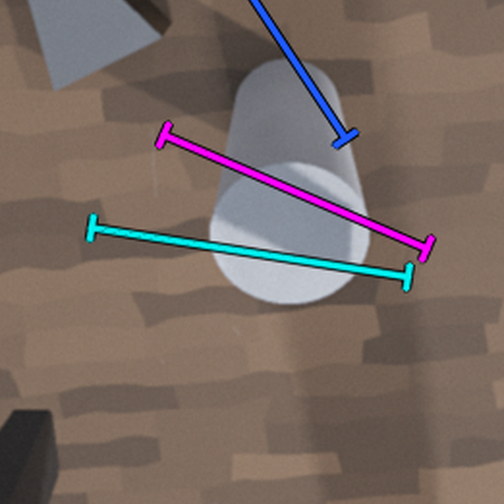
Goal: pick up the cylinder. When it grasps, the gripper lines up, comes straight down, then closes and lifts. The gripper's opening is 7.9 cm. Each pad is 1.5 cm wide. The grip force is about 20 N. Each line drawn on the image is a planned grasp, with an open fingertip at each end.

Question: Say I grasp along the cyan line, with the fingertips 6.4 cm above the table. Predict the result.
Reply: It slips out as the fingers close.
